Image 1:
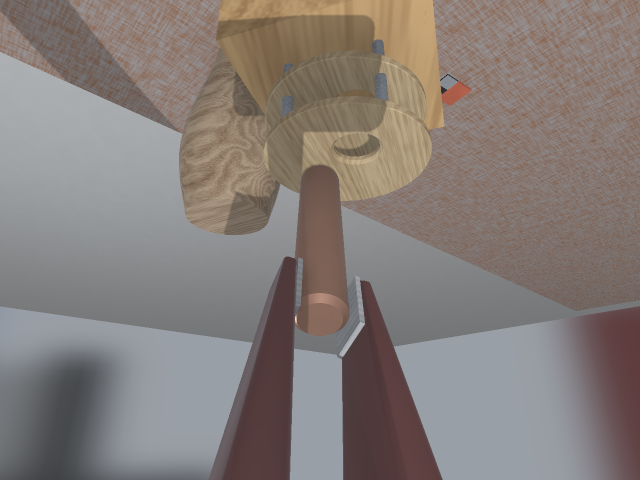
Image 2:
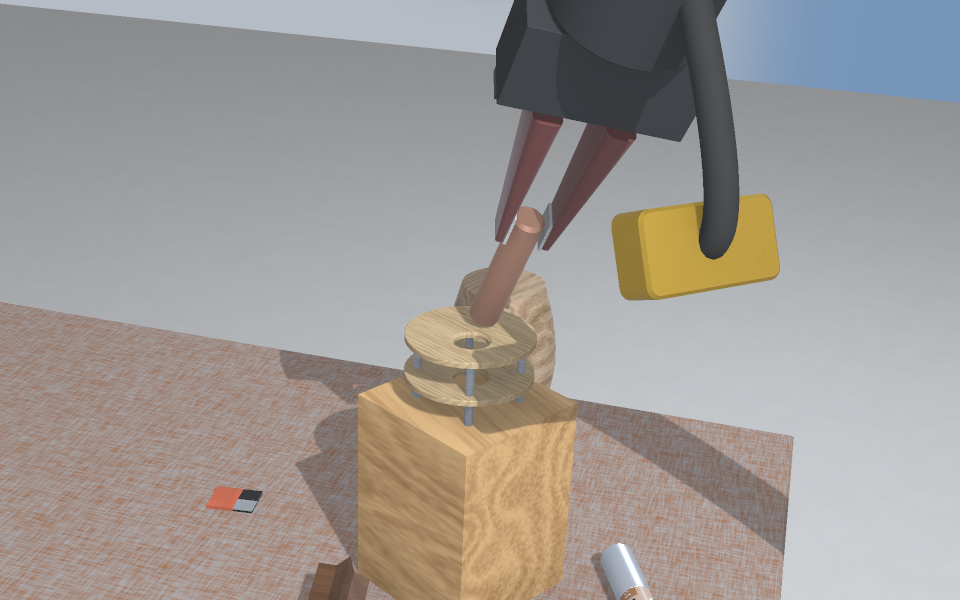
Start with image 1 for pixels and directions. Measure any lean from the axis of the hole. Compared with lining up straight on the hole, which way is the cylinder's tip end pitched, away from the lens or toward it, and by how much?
Away from the lens, 31°
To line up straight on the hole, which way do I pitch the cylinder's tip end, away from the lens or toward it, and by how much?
Toward the lens, 31°
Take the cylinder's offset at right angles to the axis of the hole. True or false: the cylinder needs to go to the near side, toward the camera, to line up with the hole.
True
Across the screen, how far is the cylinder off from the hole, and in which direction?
16.9 mm to the left
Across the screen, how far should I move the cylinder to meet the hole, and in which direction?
16.9 mm to the right
